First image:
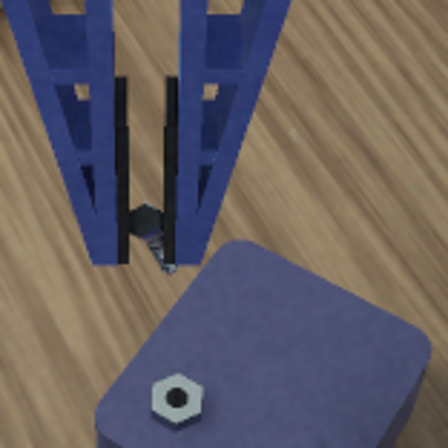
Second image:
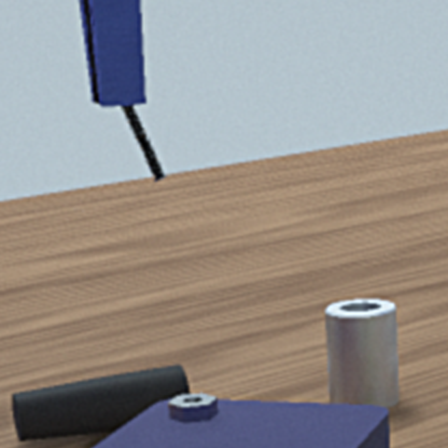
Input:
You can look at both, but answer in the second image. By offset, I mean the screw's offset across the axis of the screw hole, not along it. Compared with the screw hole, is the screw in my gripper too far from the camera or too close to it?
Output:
It's too far from the camera.

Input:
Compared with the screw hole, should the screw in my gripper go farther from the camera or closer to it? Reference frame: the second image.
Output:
It should go closer to the camera.

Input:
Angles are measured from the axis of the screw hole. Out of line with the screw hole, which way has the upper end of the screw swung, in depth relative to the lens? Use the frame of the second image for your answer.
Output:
Away from the lens

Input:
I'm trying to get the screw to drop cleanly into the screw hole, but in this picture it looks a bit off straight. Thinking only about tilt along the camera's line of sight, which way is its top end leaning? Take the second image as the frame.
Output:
Away from the camera

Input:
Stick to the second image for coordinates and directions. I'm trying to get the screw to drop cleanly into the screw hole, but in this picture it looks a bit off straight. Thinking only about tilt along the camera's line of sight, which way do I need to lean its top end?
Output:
Toward the camera

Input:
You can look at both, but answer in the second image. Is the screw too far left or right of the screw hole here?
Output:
left

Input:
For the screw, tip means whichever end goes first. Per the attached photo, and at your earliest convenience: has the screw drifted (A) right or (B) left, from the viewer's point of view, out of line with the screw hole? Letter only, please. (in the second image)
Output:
B

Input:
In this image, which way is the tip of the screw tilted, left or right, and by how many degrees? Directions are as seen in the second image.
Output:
Right, 20 degrees
